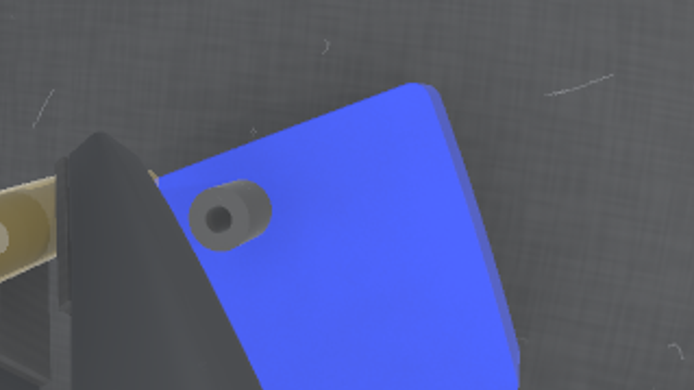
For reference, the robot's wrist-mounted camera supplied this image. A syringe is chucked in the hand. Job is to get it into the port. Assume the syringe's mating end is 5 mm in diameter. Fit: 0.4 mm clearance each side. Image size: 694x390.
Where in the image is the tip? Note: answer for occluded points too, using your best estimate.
[148, 181]
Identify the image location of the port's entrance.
[218, 219]
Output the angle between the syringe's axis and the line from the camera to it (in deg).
22.5°
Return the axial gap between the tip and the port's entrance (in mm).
18.6 mm
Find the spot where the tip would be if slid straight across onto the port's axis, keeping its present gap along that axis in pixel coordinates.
[183, 233]
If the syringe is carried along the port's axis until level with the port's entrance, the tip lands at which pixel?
[187, 172]
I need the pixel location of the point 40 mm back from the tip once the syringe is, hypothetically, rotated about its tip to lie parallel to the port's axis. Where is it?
[29, 209]
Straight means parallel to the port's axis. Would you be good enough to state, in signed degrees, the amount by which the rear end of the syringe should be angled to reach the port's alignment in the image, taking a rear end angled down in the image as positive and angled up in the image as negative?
-2.9°
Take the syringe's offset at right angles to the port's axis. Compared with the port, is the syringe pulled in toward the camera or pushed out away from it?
Pushed out
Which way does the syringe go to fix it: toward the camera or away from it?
Toward the camera, 3.6 mm.
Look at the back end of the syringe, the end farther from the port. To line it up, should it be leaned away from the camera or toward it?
Away
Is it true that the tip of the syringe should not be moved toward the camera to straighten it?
No
